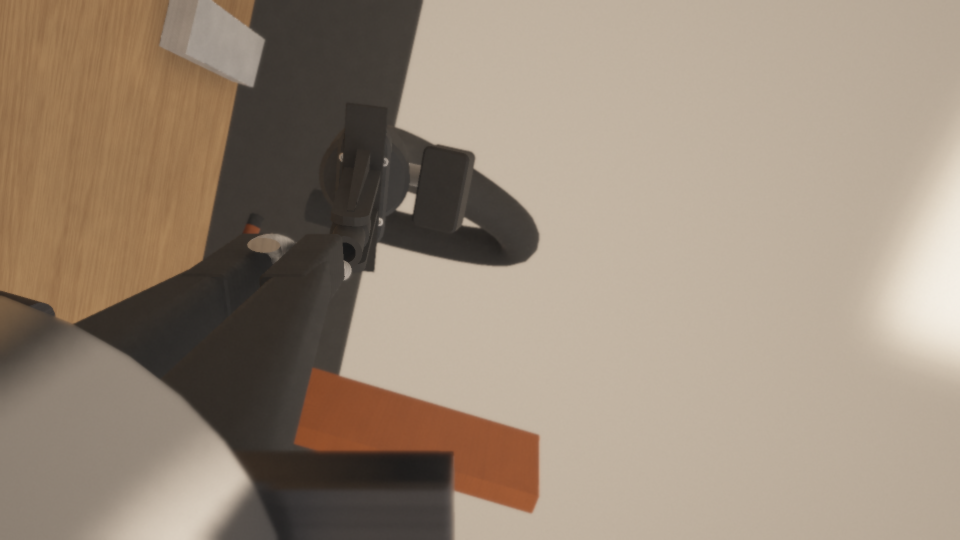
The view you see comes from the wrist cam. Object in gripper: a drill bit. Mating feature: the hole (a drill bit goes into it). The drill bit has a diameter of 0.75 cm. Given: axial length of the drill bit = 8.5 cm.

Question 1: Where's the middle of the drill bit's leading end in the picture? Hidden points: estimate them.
(341, 270)

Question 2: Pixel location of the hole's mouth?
(344, 252)

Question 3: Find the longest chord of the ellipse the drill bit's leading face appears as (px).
16

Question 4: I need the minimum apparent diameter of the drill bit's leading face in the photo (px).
16

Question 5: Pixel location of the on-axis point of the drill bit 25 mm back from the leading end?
(325, 265)

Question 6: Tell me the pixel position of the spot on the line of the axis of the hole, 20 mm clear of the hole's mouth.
(339, 270)

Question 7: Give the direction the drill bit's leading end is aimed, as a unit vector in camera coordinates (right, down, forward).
[-0.02, 0.07, 1.00]

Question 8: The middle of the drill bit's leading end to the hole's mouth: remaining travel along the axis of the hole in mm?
15.7 mm

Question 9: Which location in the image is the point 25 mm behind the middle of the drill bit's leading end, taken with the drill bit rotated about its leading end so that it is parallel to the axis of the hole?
(334, 297)

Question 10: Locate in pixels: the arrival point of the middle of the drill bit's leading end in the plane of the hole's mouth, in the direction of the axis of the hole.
(345, 256)

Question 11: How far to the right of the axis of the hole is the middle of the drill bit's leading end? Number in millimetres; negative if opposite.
0.6

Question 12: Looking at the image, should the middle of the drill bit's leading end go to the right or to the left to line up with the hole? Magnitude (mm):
0.6 mm left

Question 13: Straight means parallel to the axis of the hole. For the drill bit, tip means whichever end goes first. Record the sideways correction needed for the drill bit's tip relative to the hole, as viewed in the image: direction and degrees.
Left, 12°

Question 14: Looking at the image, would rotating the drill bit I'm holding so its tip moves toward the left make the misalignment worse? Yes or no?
No

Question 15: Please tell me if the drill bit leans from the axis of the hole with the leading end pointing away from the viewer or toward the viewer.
Away

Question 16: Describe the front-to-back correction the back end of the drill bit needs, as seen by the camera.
Leaning away from the camera

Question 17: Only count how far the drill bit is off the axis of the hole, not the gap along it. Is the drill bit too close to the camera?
No.

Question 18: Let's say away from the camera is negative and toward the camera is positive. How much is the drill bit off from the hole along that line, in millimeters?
-1.4 mm
